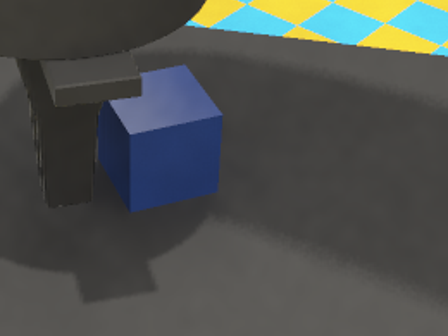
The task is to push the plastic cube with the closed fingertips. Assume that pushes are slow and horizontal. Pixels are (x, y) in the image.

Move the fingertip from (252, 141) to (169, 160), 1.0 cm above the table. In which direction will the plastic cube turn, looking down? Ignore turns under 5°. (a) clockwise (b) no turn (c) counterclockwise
a
